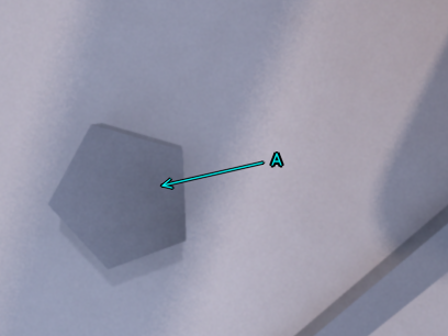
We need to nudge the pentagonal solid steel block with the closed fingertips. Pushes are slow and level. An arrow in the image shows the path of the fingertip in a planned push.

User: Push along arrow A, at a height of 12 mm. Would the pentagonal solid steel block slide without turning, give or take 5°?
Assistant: Yes.

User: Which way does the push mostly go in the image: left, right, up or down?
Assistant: left

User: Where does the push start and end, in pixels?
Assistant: From [262, 162] to [162, 185]
